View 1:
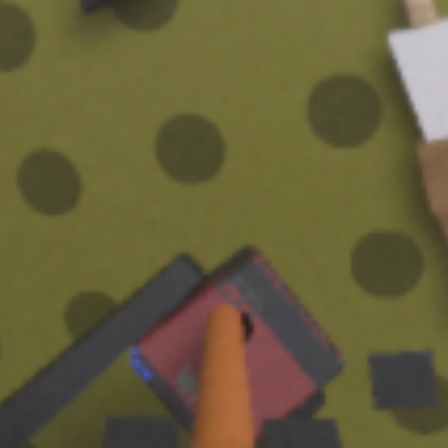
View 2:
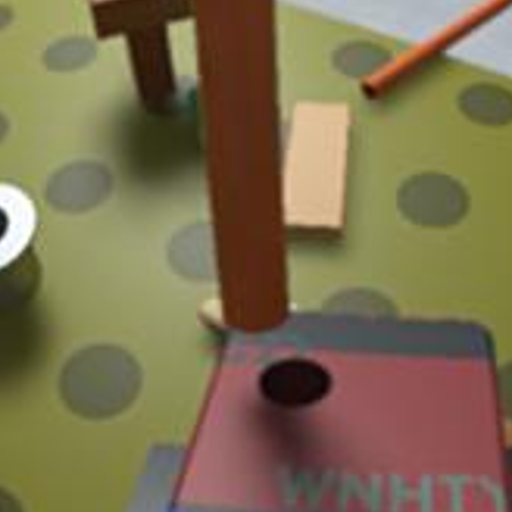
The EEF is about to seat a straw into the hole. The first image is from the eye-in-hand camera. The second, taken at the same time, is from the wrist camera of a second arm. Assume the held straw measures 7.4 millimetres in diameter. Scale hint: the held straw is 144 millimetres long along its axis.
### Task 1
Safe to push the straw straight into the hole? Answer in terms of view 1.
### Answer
Not yet. Shift the straw 2.5 mm to the right and 3.2 mm toward the bottom of the picture. Then guide it straight in.
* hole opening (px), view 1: (234, 328)
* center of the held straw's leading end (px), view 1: (223, 321)
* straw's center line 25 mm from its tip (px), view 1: (223, 341)
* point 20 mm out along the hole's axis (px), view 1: (237, 345)
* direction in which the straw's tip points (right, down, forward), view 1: [-0.02, 0.13, 0.99]
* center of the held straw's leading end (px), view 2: (255, 312)
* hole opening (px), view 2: (295, 381)
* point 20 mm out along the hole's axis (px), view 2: (292, 229)
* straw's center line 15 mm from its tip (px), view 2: (245, 188)
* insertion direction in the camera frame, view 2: [-0.02, 0.92, 0.39]
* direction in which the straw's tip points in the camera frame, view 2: [0.01, 0.92, 0.40]
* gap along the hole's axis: 9.4 mm
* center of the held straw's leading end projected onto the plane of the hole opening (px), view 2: (259, 378)
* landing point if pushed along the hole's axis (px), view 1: (222, 314)
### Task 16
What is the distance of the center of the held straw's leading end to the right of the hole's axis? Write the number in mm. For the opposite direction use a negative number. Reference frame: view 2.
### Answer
-4.0
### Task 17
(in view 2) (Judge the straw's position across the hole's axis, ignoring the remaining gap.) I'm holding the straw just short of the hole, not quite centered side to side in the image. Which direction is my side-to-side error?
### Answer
Leftward.
